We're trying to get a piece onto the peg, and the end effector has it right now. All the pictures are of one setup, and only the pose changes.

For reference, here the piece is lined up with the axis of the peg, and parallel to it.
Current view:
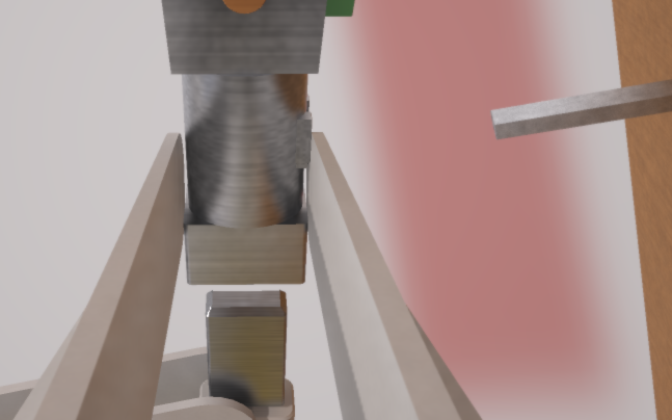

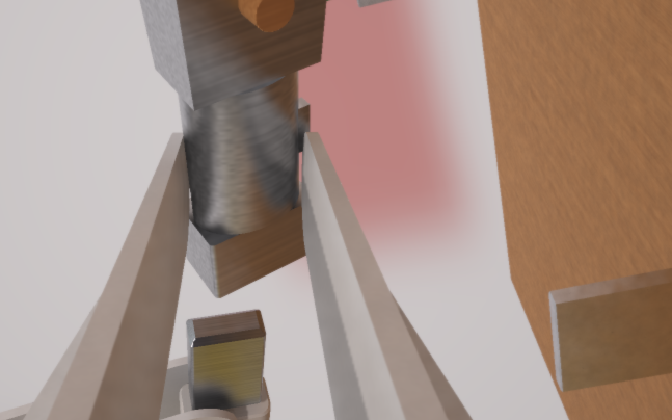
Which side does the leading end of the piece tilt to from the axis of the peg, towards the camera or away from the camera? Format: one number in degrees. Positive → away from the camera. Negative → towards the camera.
-2
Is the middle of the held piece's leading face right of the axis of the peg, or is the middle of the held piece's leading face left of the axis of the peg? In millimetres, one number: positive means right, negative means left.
+5
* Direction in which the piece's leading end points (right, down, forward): [0.04, 0.78, 0.63]

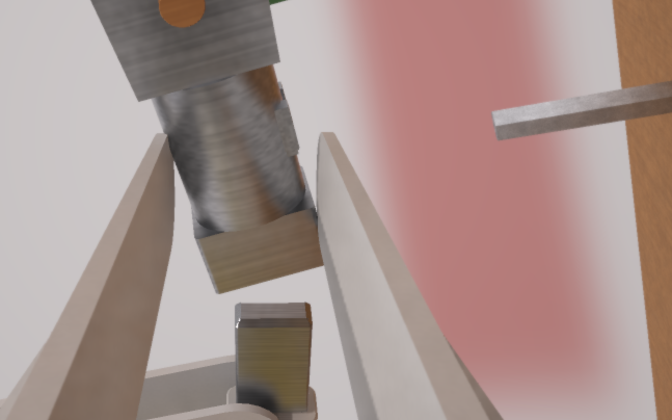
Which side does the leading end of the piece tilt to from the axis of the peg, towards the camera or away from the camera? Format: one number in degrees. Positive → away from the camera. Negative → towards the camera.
+3
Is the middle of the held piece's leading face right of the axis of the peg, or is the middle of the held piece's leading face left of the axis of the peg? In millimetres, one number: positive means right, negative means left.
-1
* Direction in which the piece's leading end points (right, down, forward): [0.24, 0.80, 0.55]

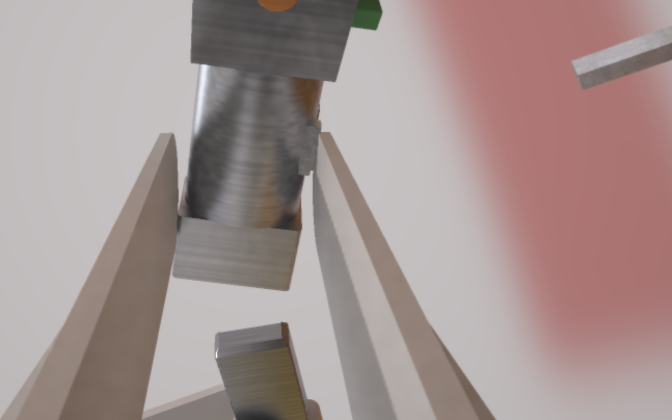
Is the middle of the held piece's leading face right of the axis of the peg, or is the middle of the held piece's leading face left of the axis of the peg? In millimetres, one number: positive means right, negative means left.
+1
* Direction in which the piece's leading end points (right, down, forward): [-0.13, 0.85, 0.51]

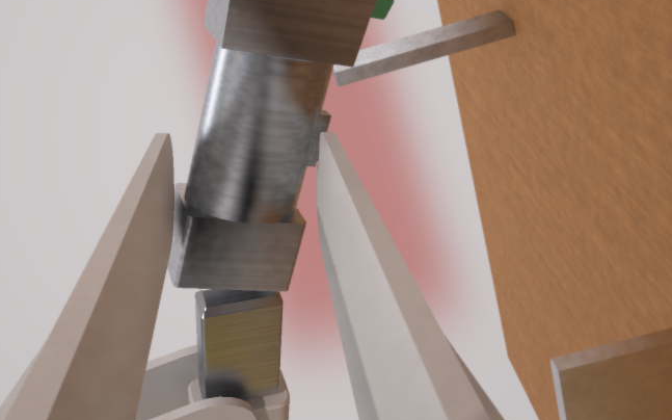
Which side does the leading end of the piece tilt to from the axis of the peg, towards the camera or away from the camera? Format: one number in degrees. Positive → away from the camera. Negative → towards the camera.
-14
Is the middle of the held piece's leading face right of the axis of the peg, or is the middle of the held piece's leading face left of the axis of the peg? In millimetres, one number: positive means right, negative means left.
-3
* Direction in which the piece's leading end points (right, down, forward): [-0.22, 0.92, 0.34]

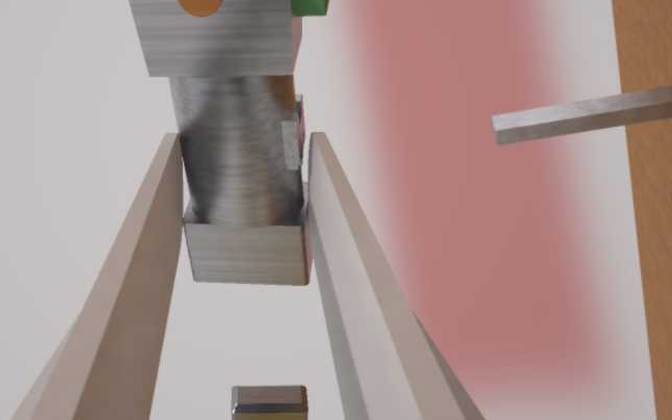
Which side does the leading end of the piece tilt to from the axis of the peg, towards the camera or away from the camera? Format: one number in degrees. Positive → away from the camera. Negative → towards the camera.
0
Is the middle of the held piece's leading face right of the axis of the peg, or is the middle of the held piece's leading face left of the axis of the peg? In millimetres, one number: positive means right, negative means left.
-4
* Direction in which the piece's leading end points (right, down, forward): [0.10, 0.84, 0.53]

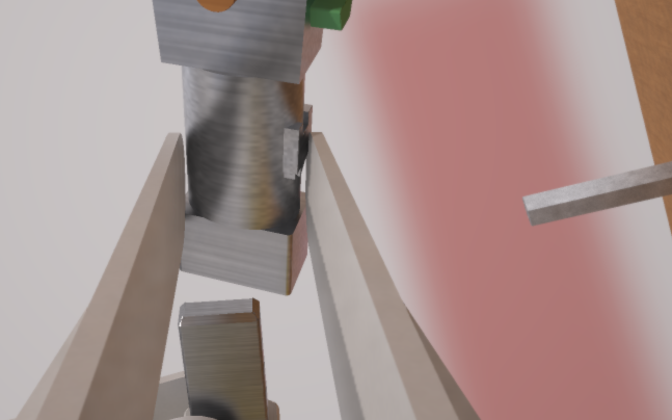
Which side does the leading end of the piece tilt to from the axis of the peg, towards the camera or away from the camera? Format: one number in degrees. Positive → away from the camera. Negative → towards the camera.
+8
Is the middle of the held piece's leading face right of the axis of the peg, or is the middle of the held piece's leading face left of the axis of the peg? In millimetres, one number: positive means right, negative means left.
+7
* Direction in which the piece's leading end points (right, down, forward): [0.00, 0.85, 0.53]

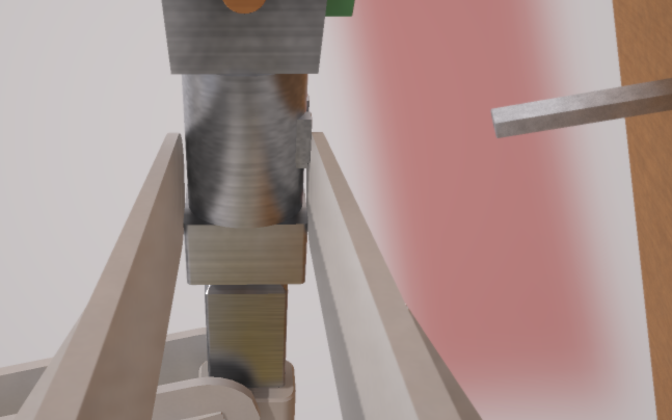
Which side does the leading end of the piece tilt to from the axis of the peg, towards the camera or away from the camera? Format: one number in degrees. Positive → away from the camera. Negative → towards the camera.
0
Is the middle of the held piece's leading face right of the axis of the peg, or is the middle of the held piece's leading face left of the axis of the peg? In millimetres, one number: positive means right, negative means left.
0
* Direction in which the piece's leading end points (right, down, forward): [0.00, 0.85, 0.53]
